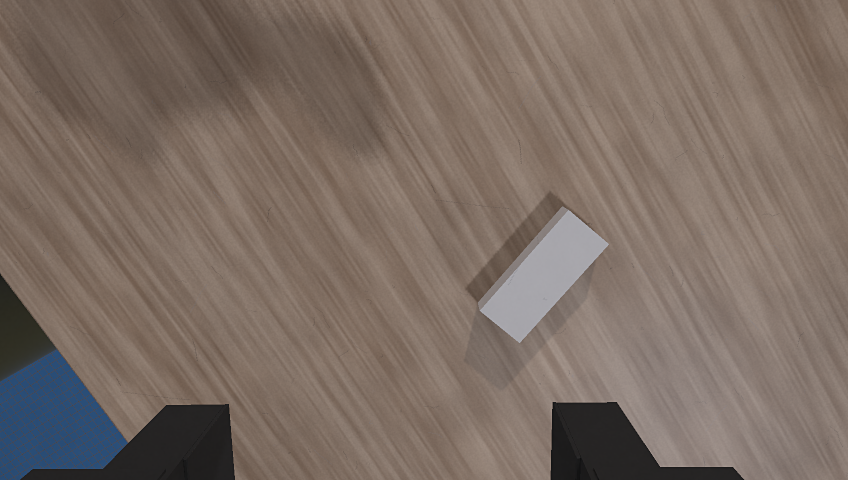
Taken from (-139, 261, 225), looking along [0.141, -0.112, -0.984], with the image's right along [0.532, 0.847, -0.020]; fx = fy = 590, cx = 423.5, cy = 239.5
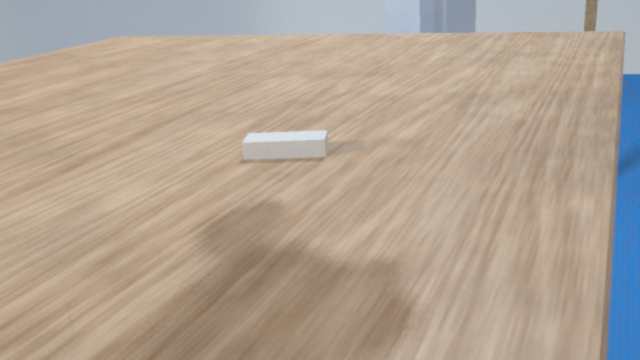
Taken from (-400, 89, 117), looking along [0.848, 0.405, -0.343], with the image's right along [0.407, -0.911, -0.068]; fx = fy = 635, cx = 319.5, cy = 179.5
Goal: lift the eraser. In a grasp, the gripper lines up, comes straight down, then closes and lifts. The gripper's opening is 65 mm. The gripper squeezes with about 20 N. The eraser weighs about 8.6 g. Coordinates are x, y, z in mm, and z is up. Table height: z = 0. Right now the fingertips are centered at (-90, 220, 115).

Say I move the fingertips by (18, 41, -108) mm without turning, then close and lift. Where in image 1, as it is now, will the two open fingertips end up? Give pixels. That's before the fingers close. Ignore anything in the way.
(444, 285) and (616, 283)

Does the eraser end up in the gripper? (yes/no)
yes
